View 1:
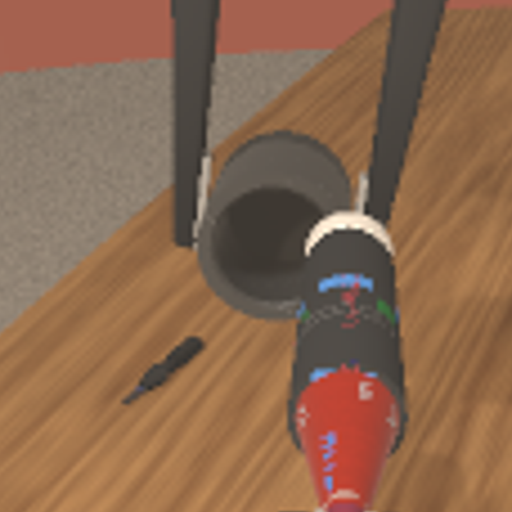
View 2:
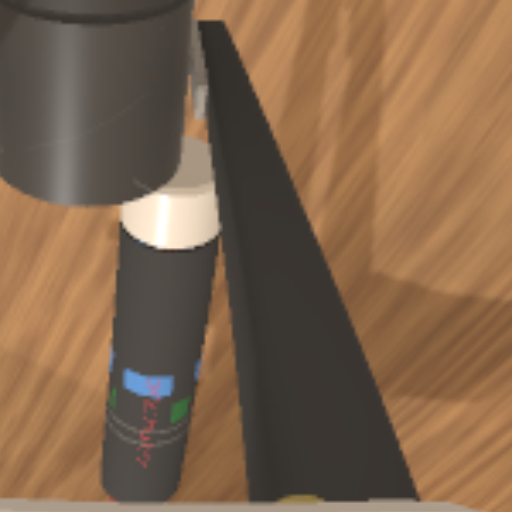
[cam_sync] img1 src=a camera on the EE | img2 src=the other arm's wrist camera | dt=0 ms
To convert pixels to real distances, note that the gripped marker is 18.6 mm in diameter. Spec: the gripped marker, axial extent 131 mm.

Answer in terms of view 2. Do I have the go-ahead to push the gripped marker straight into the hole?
Not yet. Shift the gripped marker 16.1 mm left. Then slide it straight in.
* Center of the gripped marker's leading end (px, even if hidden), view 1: (349, 252)
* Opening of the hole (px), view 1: (274, 248)
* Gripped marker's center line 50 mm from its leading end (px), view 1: (348, 333)
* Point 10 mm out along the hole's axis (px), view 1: (271, 261)
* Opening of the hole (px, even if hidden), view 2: (85, 149)
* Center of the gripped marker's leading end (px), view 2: (176, 160)
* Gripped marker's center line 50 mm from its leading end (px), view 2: (155, 363)
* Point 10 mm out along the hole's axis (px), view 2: (83, 195)
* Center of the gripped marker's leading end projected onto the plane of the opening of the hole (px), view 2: (177, 157)
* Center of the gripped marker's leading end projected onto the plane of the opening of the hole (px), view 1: (349, 251)
